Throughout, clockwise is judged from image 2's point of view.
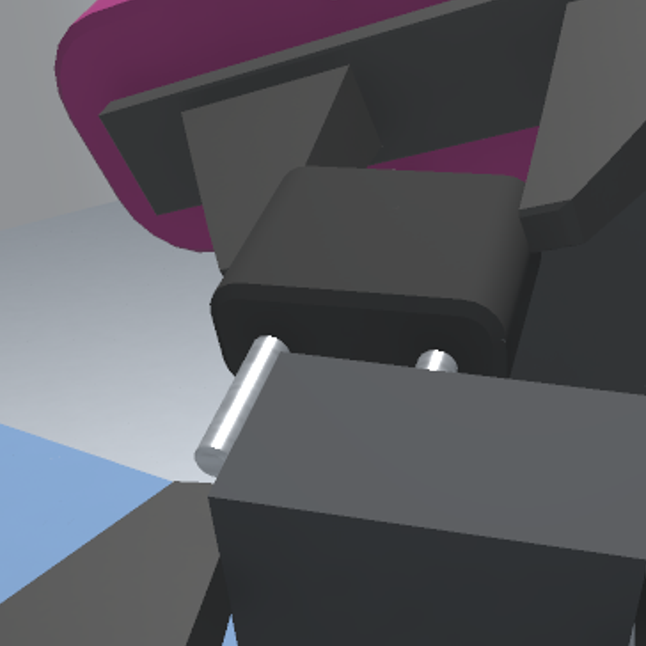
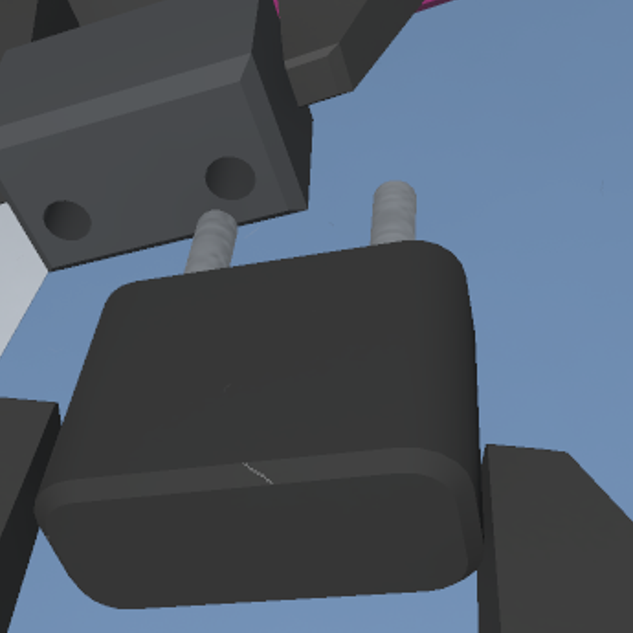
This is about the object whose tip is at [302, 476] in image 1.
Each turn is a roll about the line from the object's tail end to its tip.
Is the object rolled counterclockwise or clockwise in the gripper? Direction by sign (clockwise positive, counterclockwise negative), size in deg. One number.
-15.9
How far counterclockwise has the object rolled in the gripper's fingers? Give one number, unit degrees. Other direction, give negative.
15.9
